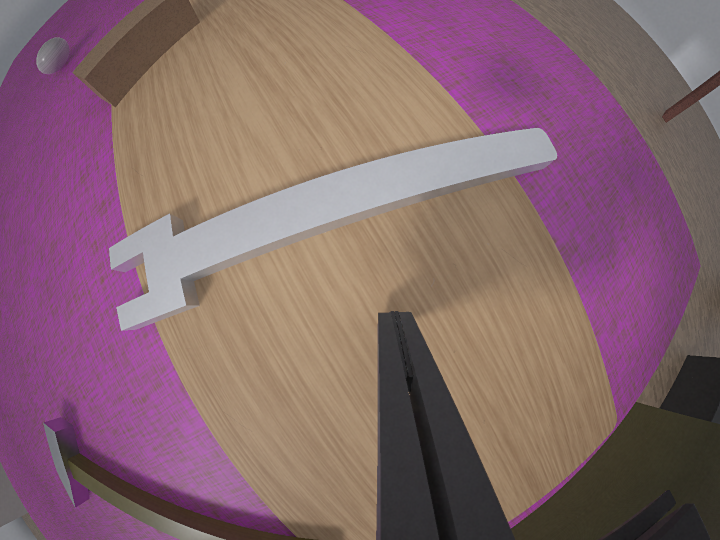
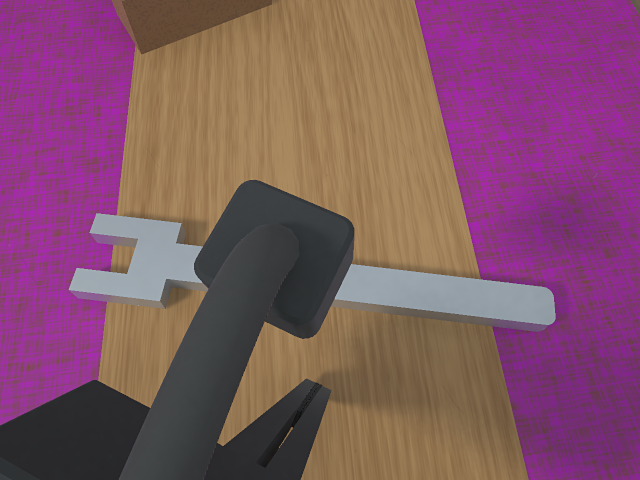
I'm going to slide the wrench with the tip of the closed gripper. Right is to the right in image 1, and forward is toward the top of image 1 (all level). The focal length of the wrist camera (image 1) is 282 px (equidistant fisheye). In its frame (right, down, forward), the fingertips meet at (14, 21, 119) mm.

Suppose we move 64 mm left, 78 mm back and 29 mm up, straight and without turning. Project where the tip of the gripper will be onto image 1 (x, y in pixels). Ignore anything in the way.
(238, 500)

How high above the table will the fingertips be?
34 mm

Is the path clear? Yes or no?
Yes

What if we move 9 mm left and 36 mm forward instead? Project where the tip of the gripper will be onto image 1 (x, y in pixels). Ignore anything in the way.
(372, 235)

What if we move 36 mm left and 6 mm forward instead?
(309, 304)
